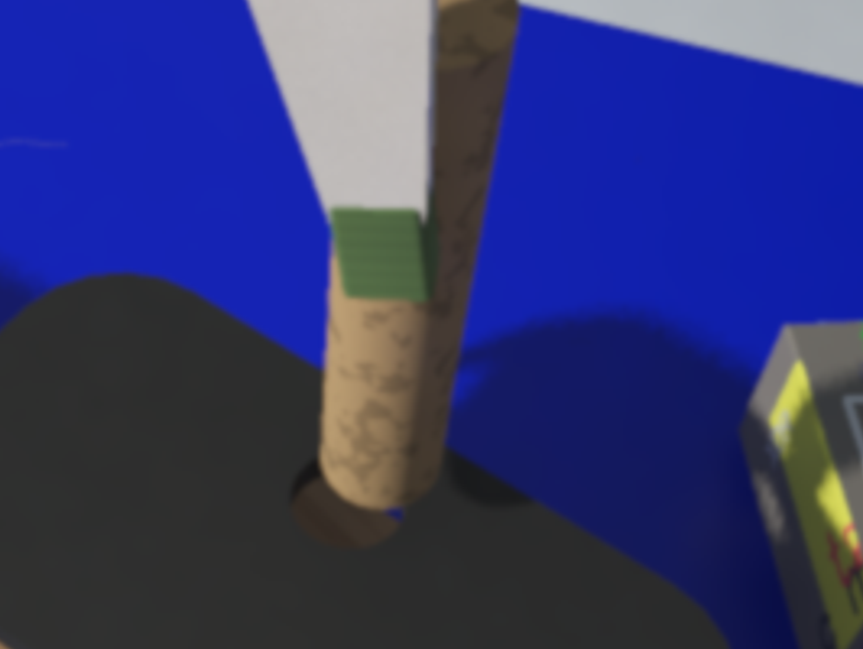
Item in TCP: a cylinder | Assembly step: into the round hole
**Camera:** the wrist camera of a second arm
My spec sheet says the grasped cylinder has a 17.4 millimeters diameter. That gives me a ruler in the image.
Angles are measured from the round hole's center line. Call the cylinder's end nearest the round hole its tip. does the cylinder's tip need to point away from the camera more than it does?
no
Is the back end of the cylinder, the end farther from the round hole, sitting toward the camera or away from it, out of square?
Toward the camera
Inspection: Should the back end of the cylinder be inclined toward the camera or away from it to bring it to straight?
The back end should be inclined 3.6° away from the camera.
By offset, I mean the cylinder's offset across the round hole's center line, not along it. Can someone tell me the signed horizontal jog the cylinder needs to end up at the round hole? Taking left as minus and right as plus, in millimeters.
-4.2 mm
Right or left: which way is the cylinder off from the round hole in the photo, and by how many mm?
Right, 4.2 mm
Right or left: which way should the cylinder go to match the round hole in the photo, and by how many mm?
Left, 4.2 mm
